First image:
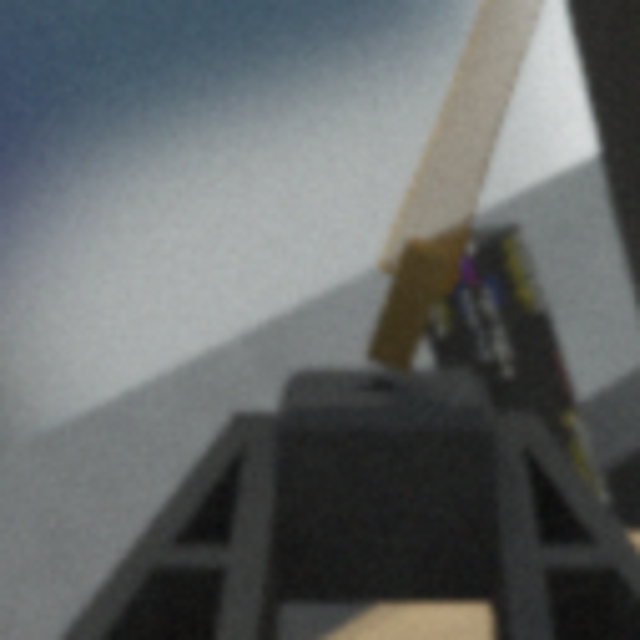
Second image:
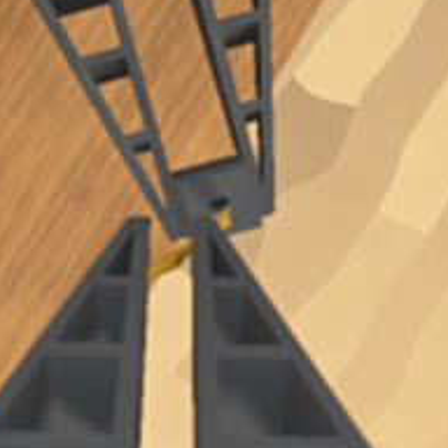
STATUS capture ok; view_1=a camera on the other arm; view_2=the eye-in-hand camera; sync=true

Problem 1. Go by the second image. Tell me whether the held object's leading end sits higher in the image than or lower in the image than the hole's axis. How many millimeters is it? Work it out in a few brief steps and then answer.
Tip at (223,218), hole at (220,208)
Gap along the axis ≈ 1.6 mm
Pushed straight in, it lands at (222,216)
Its miss has a component of 8.6 px down in the image
Scale that way ≈ 4.16 px/mm
Offset = 8.6 / 4.16 = 2.1 mm
=> lower, 2.1 mm
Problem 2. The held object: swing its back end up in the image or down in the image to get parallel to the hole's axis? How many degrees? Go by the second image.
up, 1°
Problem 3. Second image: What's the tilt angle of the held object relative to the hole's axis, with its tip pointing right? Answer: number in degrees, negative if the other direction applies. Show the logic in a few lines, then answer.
Tip at (223,218)
50 mm back along its center line: (164,265)
If it were straight, that would be at (259,262)
The difference has a component of 92.7 px left
At about 5.5 px/mm, that's 92.7 / 5.5 = 16.9 mm
Its back end leans asin(16.9 / 50) = 20° that way, so its tip points right
=> 20
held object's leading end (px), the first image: (384,360)
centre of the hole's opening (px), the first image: (384,384)
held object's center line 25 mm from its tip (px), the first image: (486,77)
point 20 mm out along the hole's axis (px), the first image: (384,143)
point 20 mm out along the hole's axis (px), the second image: (232,222)
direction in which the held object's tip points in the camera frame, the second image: [0.26, -0.24, 0.93]
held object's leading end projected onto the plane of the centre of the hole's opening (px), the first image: (384,378)
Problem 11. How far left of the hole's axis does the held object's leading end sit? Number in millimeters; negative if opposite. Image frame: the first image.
0.0
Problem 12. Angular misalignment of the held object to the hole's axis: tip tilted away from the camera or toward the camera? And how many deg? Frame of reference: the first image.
away, 4°
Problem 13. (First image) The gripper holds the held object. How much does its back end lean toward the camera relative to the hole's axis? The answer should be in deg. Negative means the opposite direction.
4
